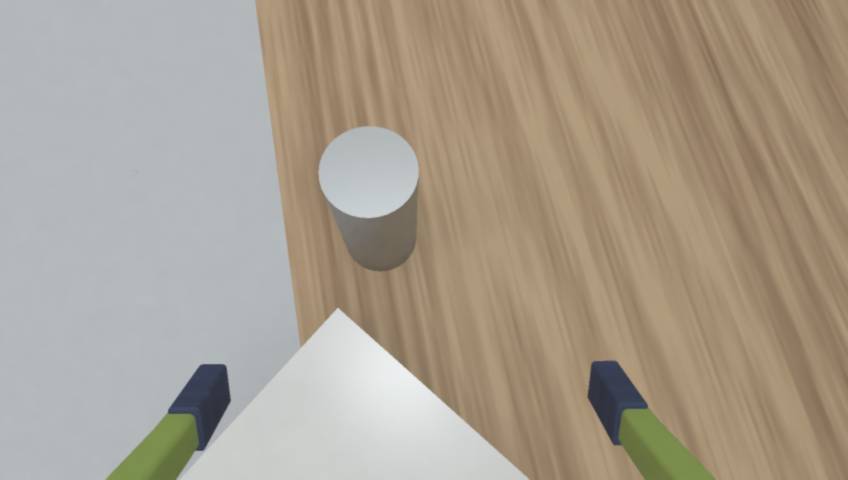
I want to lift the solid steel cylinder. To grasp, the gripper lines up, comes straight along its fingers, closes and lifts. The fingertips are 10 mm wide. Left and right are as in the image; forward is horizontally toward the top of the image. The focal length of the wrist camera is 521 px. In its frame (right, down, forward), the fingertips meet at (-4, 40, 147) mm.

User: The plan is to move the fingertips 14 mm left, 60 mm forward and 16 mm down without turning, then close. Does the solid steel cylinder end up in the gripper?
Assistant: Yes
